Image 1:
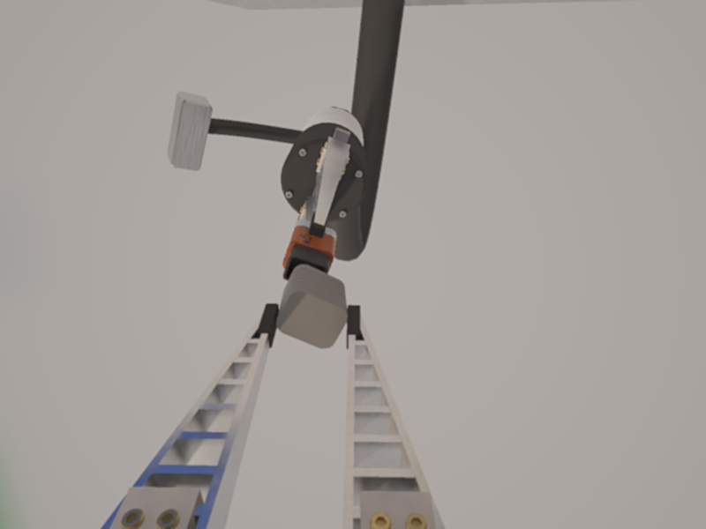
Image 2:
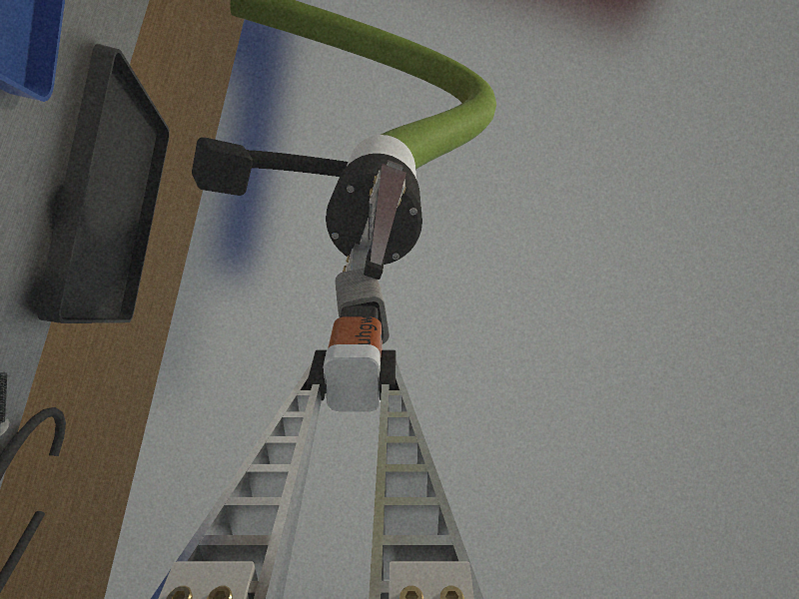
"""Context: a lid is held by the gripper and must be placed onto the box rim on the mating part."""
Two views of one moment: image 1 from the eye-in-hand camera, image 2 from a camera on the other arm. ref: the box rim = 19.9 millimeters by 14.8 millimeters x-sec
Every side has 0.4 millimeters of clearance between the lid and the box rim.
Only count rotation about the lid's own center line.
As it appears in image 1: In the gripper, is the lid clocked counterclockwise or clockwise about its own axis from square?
Clockwise

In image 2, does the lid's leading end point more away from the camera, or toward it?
Toward
